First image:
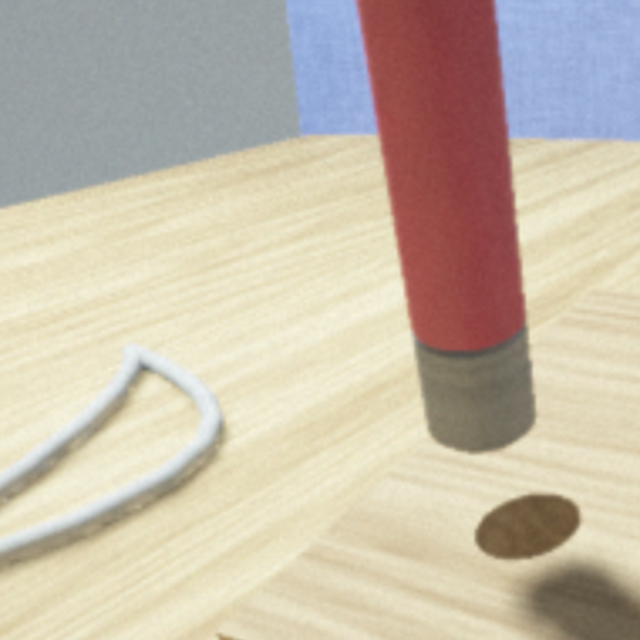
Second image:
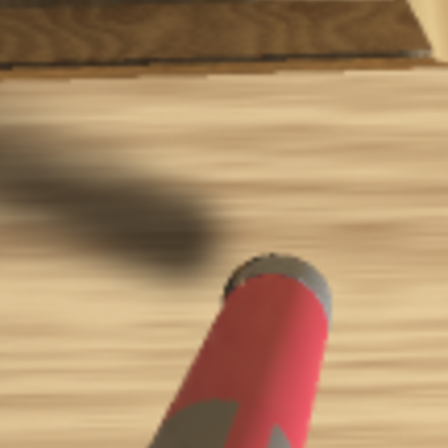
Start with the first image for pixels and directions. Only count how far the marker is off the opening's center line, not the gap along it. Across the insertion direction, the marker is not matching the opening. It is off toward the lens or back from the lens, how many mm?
Toward the lens, 2.5 mm.
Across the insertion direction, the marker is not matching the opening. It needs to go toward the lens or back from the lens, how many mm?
Back from the lens, 2.5 mm.
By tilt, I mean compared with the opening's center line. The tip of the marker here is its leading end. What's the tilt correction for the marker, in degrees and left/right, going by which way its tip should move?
7° right
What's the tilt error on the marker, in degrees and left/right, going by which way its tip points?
7° left
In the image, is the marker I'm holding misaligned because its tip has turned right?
No
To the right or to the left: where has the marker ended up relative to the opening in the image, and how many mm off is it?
To the left, 2.0 mm
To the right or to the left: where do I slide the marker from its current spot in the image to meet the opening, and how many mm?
To the right, 2.0 mm
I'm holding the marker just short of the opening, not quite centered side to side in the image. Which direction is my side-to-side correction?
Rightward.
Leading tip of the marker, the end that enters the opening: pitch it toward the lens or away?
Toward the lens
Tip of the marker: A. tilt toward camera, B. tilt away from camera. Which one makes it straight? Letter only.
A
